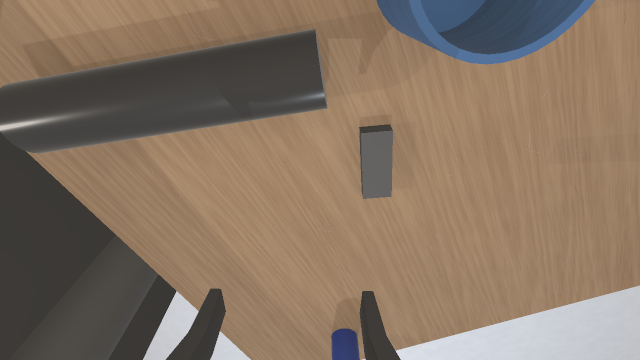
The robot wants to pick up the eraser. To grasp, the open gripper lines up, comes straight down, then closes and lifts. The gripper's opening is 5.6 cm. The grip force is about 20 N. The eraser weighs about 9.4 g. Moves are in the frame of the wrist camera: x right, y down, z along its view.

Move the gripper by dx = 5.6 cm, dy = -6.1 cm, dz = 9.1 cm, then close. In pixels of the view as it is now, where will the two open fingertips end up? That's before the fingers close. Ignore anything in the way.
[343, 163] and [423, 165]

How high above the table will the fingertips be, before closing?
0.5 cm

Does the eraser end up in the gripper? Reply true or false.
true
